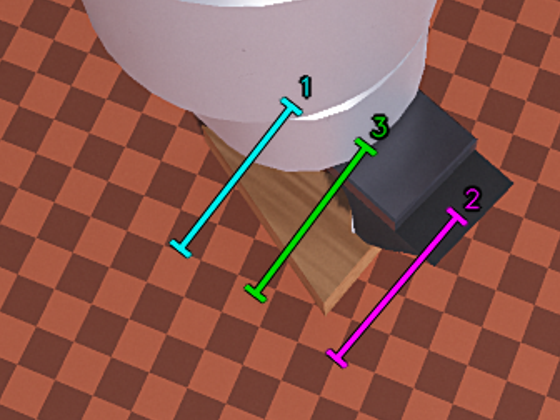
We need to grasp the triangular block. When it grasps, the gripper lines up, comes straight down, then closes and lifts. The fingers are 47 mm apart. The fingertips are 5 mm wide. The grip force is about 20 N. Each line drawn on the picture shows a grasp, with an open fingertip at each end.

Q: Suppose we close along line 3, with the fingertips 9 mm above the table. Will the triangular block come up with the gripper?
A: Yes
